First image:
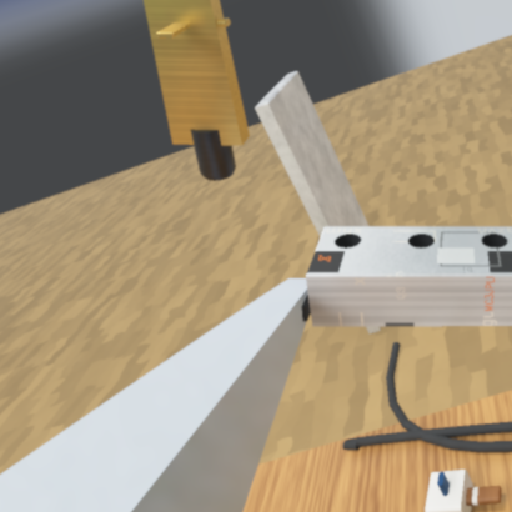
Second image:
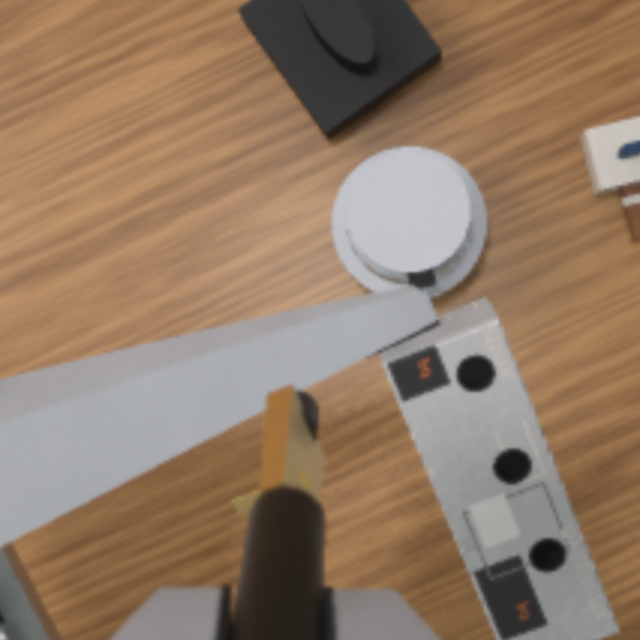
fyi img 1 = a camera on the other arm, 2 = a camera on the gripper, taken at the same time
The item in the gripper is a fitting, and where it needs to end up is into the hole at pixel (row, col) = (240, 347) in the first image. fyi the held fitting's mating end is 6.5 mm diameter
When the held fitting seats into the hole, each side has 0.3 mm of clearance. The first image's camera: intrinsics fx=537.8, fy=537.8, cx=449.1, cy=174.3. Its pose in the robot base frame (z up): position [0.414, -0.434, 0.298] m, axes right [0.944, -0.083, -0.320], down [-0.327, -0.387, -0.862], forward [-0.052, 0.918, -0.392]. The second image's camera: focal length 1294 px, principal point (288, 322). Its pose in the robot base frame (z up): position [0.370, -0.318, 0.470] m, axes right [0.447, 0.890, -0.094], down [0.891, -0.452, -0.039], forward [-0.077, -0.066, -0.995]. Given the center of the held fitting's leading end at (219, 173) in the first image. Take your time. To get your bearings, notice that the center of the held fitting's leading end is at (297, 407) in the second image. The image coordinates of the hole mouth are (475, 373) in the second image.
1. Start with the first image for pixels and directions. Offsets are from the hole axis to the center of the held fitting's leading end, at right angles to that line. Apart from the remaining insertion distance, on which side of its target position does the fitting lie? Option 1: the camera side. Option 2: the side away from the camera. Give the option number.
1
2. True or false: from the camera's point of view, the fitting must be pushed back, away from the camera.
True
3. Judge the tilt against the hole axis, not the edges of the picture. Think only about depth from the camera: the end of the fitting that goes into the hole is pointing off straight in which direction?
Away from the camera
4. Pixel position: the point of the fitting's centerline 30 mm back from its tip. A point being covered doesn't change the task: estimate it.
(185, 14)
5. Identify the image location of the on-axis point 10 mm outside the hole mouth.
(344, 207)
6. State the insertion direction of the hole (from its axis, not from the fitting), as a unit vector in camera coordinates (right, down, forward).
[0.00, 0.90, 0.44]
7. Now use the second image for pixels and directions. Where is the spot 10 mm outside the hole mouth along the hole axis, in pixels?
(484, 391)
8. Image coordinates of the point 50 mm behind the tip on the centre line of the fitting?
(282, 566)
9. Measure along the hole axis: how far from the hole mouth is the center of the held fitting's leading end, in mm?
33.3 mm
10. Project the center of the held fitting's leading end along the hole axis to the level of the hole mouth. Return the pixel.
(296, 344)
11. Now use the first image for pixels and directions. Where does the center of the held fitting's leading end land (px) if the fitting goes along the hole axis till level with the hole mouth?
(247, 310)
